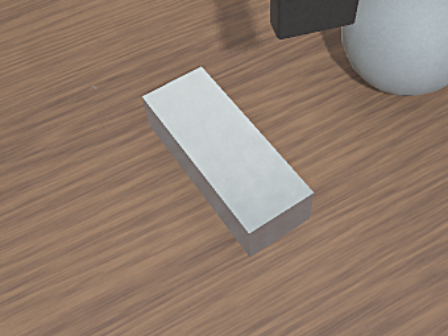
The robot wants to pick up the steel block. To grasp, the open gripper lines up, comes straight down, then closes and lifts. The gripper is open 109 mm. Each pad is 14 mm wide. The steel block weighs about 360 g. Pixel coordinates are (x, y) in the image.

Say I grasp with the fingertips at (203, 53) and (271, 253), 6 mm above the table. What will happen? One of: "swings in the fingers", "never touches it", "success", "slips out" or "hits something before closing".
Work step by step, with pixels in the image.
Way in: clear.
The fingers overlap it by 14 mm from their tips.
Width at the pads: 83 mm
Once gripped, the pads press on it head-on.
Weight: about 360 g
Center of mass: (224, 156), 6 mm horizontally from the middle of where it's gripped
The pads can hold that.
Answer: success
